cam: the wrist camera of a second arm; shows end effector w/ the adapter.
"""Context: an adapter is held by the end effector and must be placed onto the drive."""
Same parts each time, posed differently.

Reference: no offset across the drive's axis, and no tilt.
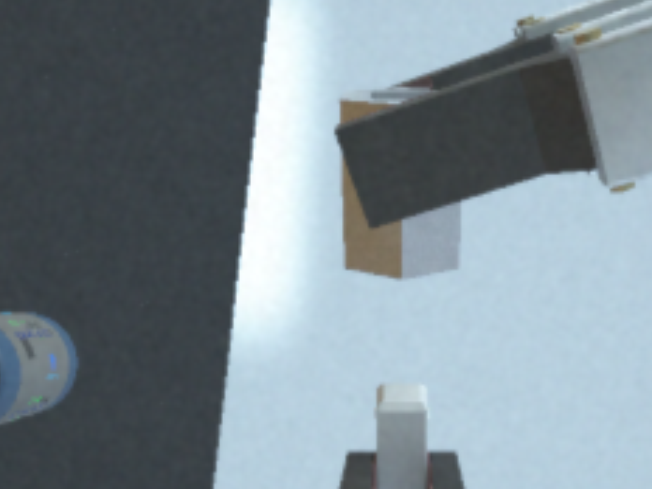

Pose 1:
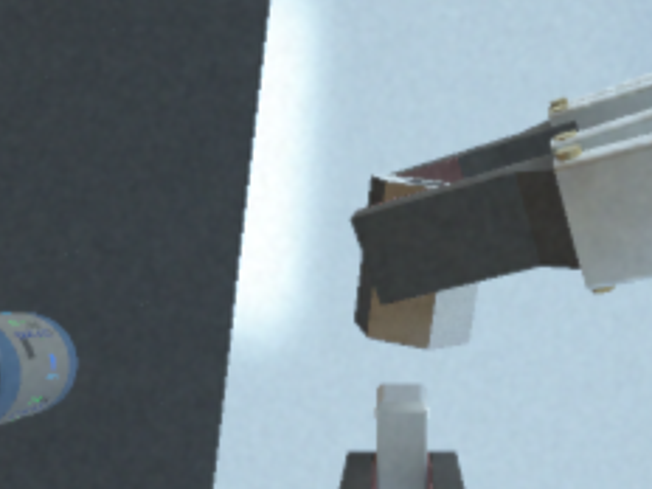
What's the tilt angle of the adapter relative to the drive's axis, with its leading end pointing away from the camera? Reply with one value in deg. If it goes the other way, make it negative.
-9

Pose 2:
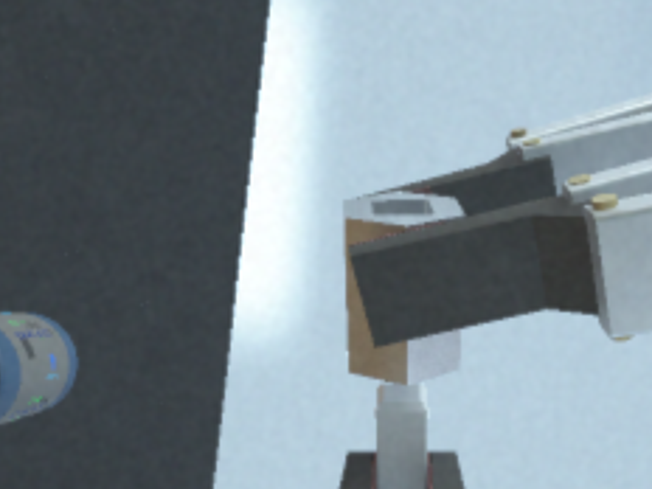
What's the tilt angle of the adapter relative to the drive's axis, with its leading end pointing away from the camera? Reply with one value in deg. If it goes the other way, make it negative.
0

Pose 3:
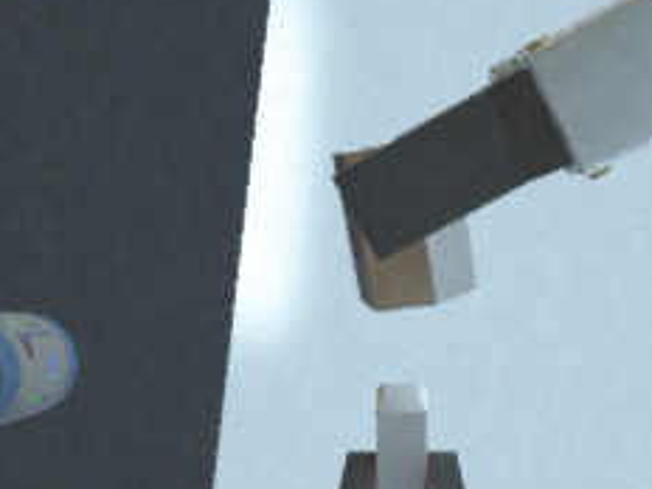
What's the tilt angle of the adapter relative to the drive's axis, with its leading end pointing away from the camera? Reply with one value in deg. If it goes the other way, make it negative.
-8

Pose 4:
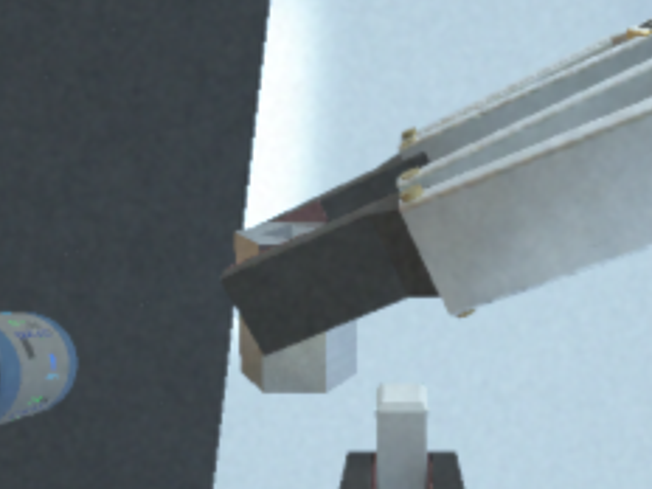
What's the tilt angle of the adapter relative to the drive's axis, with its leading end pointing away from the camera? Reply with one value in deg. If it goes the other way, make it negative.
-4

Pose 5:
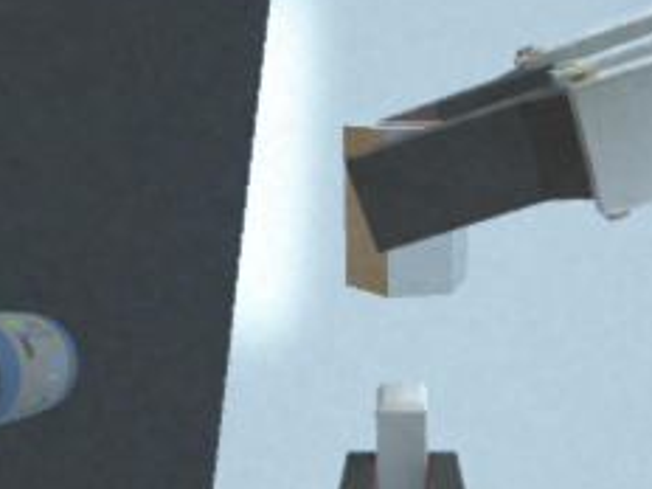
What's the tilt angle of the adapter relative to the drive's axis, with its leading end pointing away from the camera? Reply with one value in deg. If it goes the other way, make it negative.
-6

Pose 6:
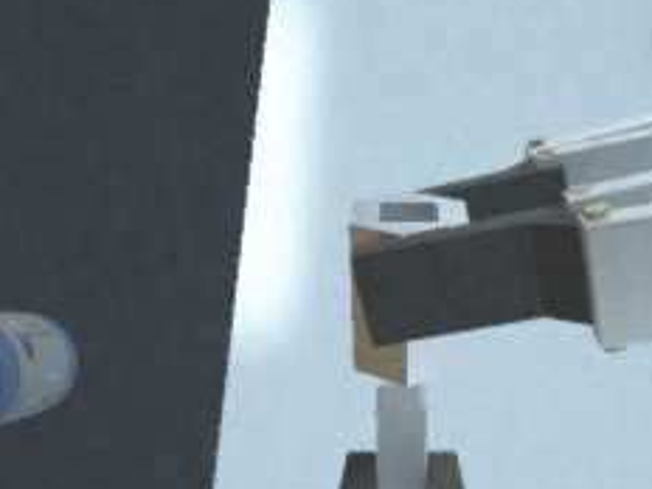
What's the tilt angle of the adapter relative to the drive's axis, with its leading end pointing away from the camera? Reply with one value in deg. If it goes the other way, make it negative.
5

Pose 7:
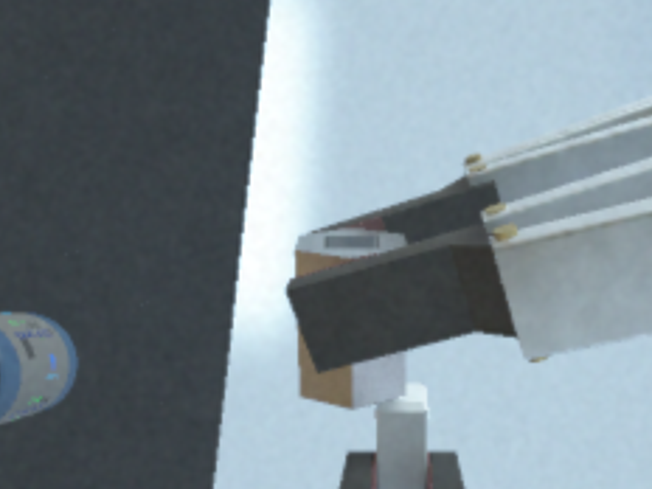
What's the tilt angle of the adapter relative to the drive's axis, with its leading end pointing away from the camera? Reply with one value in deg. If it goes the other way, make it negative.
-4
